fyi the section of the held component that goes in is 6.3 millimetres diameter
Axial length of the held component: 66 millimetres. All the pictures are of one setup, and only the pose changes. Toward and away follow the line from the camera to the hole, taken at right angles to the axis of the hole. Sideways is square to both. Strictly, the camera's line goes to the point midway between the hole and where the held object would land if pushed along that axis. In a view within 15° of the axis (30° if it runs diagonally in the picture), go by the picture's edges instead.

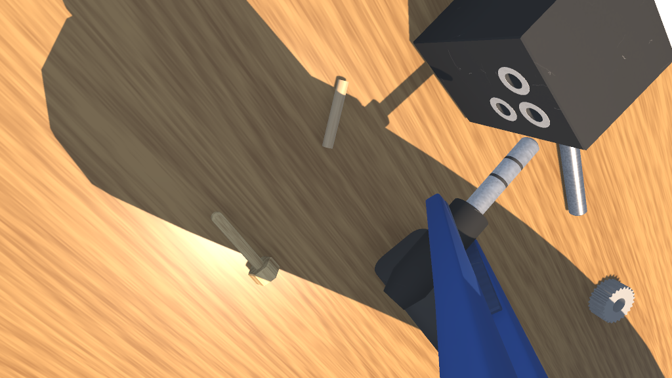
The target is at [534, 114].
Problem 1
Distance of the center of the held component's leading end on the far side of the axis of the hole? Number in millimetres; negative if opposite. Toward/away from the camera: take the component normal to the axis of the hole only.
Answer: -7.5
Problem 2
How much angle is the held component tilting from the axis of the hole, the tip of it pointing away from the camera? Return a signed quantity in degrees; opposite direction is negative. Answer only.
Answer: 6
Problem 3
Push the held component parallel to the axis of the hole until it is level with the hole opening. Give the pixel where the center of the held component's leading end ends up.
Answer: [555, 117]

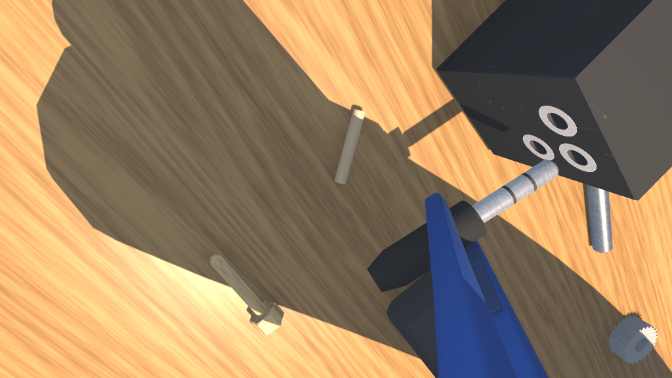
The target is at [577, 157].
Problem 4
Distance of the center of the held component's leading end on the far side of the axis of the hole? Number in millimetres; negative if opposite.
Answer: 4.0
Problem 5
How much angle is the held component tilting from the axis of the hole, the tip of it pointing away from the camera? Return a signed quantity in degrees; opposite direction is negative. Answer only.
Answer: 7
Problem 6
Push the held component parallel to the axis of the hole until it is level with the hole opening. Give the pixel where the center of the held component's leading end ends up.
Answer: [564, 155]

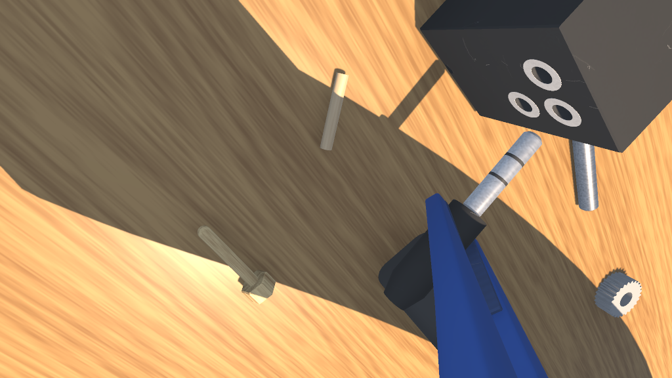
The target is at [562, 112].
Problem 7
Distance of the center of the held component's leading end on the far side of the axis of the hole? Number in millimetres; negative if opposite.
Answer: 1.1
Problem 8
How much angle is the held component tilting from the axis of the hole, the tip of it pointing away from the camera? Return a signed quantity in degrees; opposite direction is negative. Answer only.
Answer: -3
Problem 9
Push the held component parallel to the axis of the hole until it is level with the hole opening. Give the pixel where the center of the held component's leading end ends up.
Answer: [557, 111]

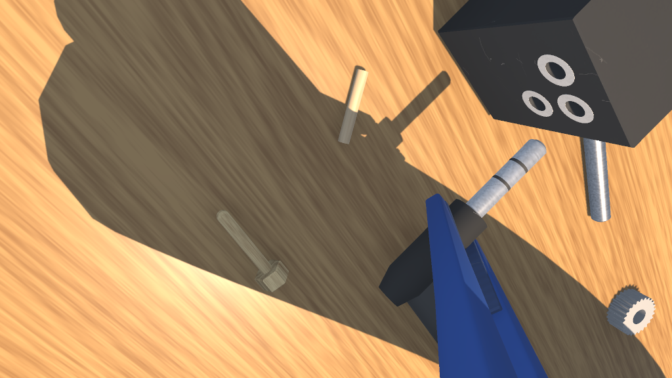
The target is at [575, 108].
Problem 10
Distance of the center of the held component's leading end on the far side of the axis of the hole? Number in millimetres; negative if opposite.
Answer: 0.0
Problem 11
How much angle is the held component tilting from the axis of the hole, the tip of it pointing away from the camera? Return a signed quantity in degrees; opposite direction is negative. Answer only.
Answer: 0
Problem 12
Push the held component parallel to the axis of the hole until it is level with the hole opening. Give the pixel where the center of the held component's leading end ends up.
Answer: [575, 108]

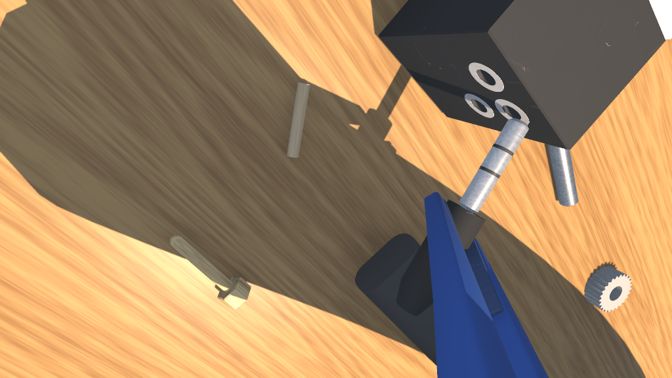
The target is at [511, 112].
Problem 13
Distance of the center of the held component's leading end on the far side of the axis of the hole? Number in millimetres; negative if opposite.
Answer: -3.4
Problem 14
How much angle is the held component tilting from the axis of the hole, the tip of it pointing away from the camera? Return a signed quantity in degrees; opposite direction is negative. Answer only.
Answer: -9
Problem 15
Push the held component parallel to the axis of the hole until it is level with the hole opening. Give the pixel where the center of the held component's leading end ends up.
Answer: [524, 116]

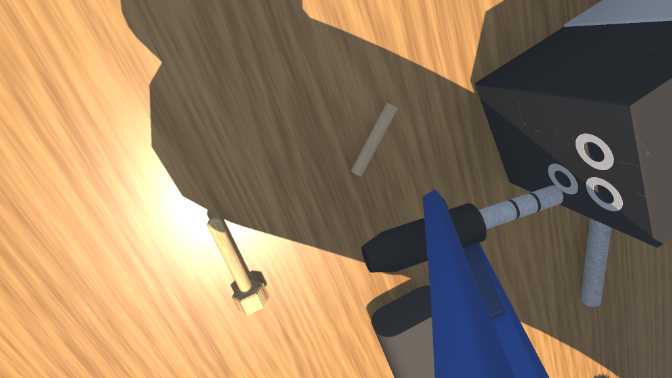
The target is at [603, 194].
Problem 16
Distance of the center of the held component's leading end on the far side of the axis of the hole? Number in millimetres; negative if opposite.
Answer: 8.0
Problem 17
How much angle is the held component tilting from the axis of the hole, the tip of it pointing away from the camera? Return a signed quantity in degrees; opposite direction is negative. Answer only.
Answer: 9
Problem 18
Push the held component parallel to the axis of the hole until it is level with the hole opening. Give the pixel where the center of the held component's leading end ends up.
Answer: [573, 183]

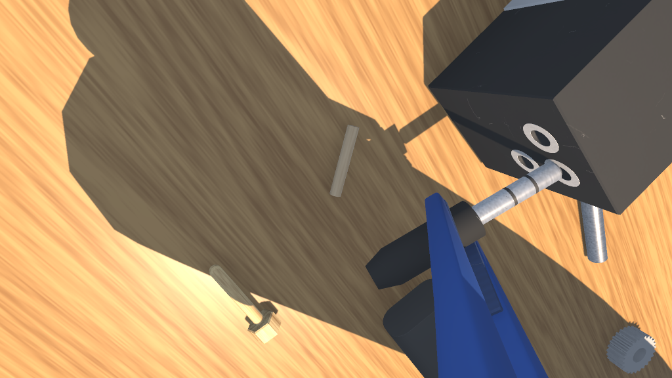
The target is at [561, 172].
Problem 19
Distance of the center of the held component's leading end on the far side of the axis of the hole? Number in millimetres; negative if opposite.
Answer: -1.7
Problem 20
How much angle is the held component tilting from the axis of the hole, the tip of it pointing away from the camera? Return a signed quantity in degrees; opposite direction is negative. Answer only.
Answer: 5
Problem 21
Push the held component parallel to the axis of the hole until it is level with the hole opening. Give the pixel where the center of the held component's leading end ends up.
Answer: [558, 167]

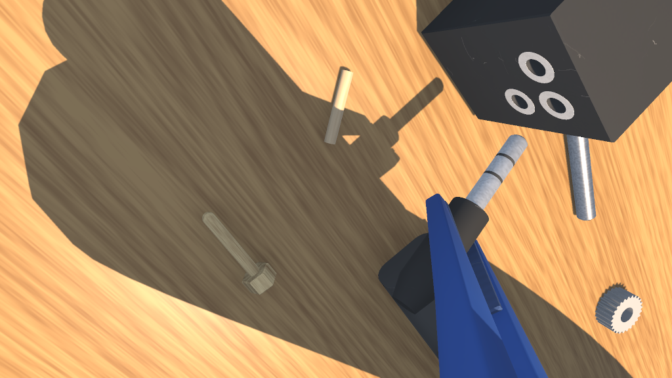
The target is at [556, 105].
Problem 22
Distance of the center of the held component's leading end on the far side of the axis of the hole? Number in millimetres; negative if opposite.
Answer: 6.0
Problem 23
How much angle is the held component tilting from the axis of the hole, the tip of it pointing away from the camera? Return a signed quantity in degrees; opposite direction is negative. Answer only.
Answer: 9
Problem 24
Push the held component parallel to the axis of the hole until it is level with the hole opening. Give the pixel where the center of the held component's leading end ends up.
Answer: [546, 111]
